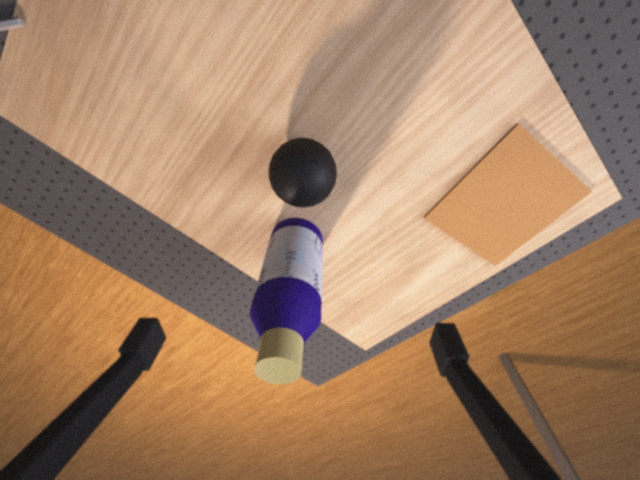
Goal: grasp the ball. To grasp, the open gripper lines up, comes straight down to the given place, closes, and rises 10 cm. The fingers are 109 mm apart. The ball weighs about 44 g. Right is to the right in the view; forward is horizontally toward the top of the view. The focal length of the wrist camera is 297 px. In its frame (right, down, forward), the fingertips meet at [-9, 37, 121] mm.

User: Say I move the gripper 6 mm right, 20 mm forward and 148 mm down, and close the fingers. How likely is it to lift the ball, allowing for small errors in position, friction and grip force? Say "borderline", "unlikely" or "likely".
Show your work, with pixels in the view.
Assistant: Open fingertips: [248, 159] and [388, 161]
Their height above the table: 16 mm
Way in: clear.
The fingers overlap it by 36 mm from their tips.
Width at the pads: 50 mm
Once gripped, the pads press on it about 10° from head-on.
Weight: about 44 g
Center of mass: [302, 173], 7 mm horizontally from the middle of where it's gripped
The pads can hold that.
Answer: likely

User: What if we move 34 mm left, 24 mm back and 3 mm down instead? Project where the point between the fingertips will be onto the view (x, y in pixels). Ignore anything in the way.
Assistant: [225, 358]

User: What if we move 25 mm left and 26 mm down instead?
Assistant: [248, 285]

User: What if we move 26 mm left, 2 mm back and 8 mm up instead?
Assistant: [228, 350]

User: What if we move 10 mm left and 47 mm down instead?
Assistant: [286, 258]
